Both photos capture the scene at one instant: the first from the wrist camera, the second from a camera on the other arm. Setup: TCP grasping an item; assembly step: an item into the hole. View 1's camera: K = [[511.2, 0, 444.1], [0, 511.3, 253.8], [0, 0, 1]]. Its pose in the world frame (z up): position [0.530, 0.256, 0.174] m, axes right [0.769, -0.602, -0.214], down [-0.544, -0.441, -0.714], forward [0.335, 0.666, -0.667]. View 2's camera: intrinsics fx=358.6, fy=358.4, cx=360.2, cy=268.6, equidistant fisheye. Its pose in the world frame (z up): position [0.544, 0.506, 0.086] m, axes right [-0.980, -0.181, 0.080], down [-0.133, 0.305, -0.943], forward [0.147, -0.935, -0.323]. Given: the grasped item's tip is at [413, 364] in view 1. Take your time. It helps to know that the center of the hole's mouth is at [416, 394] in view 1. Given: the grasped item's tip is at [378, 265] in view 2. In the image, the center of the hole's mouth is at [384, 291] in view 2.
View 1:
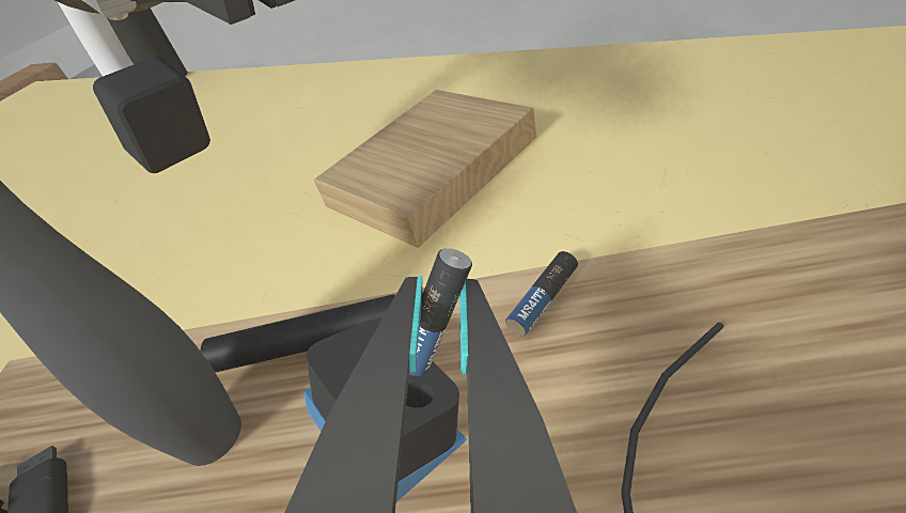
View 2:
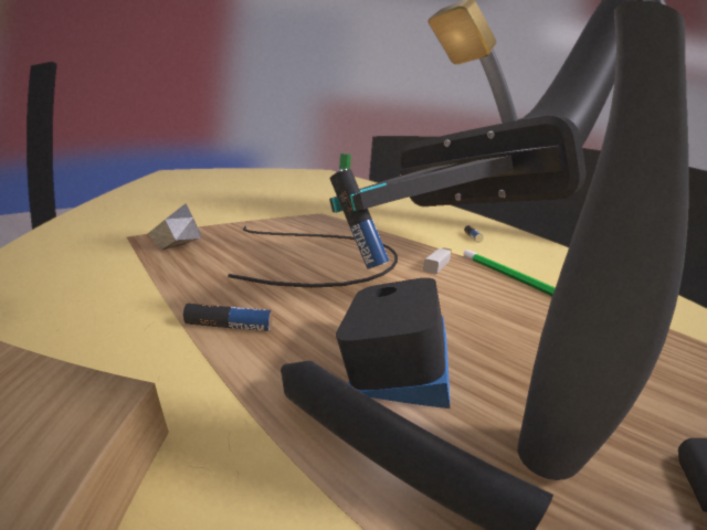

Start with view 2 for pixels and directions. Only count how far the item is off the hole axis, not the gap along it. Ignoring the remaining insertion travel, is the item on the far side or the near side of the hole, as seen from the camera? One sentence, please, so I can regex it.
It is on the near side.

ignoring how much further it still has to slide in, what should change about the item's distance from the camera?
make it farther

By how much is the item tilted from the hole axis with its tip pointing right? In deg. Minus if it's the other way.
9.6

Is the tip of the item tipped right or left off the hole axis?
right

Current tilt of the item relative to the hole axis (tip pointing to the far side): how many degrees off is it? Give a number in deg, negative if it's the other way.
-12.5

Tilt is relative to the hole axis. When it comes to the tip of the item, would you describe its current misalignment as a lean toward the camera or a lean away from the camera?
Toward

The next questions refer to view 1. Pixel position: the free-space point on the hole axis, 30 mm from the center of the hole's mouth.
[417, 326]

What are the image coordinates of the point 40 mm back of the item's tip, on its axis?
[451, 269]

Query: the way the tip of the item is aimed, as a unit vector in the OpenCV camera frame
[-0.30, 0.80, 0.52]

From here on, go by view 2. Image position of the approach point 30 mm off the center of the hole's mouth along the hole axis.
[369, 227]

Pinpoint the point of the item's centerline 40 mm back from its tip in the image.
[343, 181]

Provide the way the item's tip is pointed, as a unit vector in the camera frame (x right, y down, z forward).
[0.38, 0.92, 0.04]

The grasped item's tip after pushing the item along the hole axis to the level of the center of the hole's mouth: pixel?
[384, 292]

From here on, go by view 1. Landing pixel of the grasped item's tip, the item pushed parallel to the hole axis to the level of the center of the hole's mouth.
[413, 392]

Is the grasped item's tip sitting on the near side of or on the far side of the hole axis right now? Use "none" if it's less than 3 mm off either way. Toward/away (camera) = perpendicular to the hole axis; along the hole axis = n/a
none

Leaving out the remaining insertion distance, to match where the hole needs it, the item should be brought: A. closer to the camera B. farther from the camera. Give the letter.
A
